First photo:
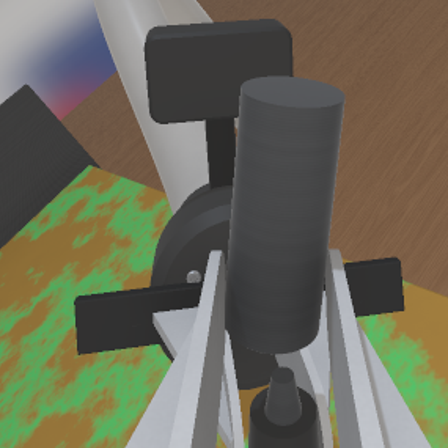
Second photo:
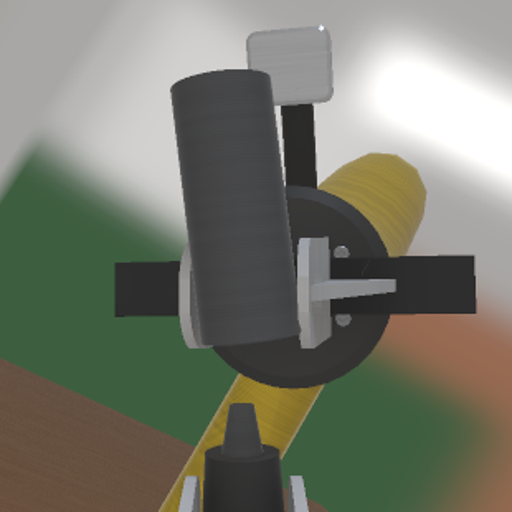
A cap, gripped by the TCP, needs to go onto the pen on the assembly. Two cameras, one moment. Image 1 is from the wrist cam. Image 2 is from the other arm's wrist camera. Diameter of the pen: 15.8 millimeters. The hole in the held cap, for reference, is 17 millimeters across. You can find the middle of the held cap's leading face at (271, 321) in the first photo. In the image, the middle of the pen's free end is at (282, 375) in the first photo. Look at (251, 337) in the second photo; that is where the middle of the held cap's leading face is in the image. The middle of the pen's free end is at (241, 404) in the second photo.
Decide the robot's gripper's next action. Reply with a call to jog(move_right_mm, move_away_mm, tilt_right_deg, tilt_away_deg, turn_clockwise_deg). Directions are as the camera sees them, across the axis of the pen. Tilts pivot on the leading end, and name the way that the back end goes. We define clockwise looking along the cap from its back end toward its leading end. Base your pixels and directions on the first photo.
jog(2.2, -0.2, -6, -2, 0)
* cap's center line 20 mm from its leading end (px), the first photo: (279, 232)
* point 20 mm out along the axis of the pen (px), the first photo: (281, 291)
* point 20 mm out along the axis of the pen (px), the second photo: (239, 299)
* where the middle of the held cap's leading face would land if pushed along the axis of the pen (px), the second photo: (252, 405)
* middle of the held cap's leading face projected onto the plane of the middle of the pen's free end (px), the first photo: (272, 374)
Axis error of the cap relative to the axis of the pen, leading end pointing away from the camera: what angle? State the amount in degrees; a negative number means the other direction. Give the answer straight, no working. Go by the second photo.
1
